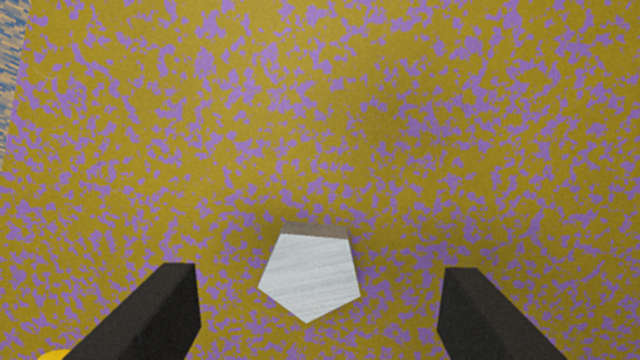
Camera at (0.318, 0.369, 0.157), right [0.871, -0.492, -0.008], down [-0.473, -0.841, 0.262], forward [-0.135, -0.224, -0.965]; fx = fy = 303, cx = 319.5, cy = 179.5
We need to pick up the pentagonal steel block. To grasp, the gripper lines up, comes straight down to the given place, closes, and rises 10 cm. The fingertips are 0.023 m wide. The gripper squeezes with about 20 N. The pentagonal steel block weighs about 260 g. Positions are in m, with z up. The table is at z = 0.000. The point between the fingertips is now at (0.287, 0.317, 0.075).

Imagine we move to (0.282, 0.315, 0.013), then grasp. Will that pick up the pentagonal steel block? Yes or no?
Yes

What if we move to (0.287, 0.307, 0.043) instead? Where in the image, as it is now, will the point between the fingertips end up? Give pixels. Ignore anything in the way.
(331, 267)

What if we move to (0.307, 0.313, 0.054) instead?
(370, 247)
